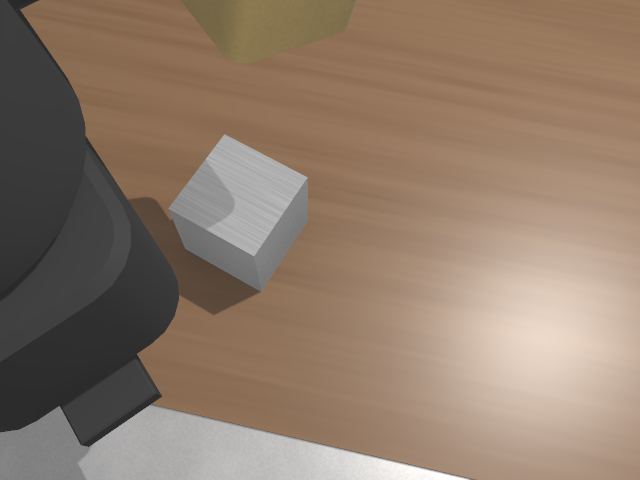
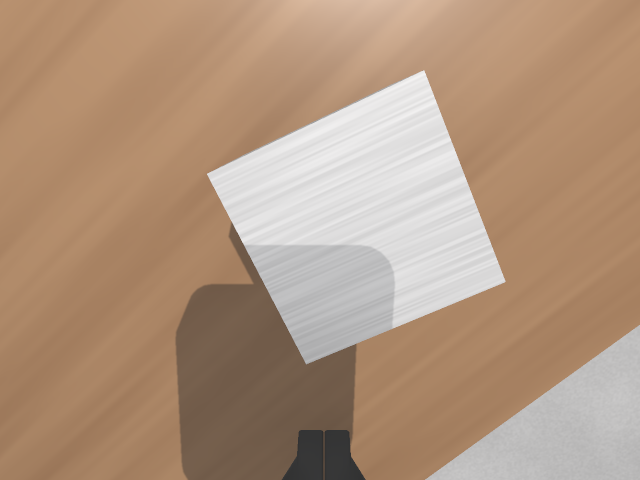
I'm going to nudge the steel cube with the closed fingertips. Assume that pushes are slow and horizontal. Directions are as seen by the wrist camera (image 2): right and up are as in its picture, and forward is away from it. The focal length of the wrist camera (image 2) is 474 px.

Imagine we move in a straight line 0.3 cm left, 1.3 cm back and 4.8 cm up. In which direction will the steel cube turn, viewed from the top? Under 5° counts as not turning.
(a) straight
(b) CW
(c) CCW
b

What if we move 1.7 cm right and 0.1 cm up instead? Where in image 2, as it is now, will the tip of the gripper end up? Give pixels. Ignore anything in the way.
(402, 449)
